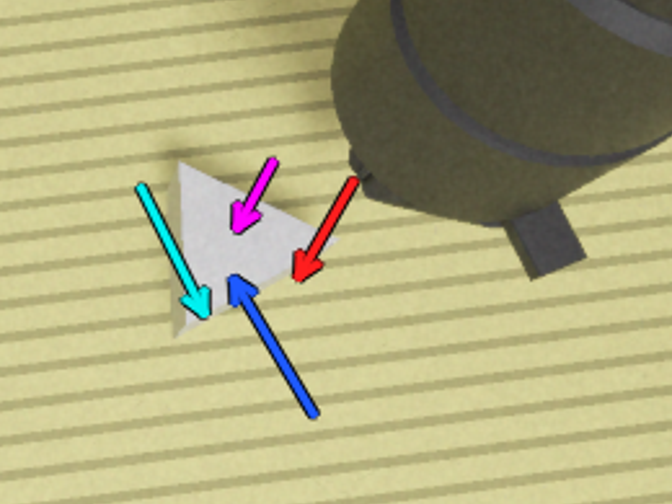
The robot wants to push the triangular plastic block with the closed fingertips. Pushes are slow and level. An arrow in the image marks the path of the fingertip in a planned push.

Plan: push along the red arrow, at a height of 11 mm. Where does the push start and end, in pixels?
From (353, 180) to (298, 276)

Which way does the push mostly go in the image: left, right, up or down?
down

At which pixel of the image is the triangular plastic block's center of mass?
(225, 253)

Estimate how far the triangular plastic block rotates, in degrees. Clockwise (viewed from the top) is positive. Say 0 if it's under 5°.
28
